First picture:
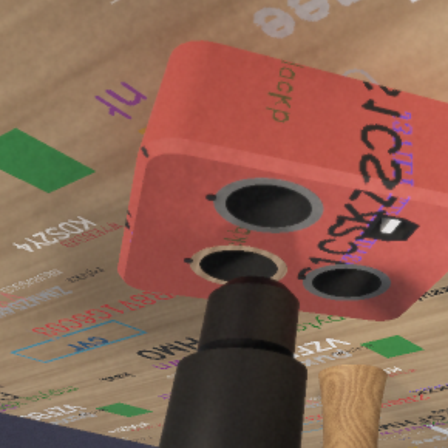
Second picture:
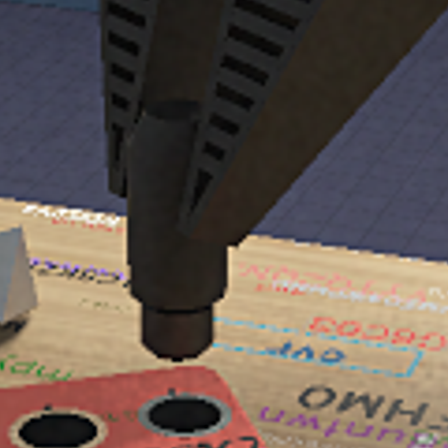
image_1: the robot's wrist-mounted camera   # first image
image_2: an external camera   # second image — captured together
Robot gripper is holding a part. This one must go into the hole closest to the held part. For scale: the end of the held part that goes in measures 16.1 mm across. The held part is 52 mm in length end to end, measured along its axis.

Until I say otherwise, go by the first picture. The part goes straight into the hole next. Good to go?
No. Move the part 1.7 mm closer to the camera. Then push it straight in.
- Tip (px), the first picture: (256, 289)
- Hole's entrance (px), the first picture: (269, 207)
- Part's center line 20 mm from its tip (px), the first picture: (237, 410)
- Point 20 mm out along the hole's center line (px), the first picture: (254, 307)
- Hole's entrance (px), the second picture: (184, 415)
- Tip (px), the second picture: (176, 350)
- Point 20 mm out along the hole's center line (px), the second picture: (184, 332)
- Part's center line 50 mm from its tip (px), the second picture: (178, 121)
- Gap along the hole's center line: 16.0 mm
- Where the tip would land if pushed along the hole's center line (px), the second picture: (177, 416)
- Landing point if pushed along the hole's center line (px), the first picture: (268, 211)
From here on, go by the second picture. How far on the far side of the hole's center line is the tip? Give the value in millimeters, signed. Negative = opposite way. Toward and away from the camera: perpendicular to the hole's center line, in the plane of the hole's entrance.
-0.6
